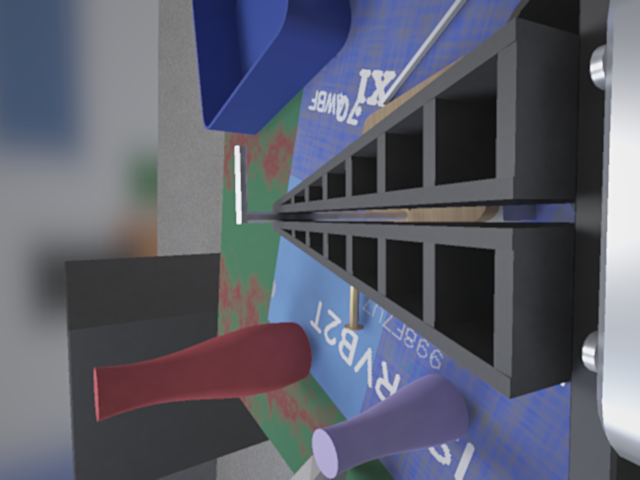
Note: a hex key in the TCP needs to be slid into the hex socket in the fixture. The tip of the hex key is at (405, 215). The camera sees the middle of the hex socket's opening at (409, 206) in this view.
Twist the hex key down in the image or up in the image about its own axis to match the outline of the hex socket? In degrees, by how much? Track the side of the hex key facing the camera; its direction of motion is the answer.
Unclear from this view: somewhere between 42° up and 1° down. A closer look or another angle would help.

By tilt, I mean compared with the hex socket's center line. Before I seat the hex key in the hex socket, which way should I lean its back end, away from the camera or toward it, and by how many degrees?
Away from the camera, by 2 degrees.

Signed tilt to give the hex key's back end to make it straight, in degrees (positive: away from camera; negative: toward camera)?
+2°

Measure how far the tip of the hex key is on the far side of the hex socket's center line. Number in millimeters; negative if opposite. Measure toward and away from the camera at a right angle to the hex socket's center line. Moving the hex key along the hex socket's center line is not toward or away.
-1

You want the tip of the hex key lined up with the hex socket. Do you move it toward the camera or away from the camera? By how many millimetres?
away, 1 mm
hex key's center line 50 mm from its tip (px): (309, 216)
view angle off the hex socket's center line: 55°
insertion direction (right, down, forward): [0.92, -0.04, 0.38]
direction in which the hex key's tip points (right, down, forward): [0.91, -0.04, 0.42]
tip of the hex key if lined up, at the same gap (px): (403, 206)
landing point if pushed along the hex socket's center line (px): (411, 215)
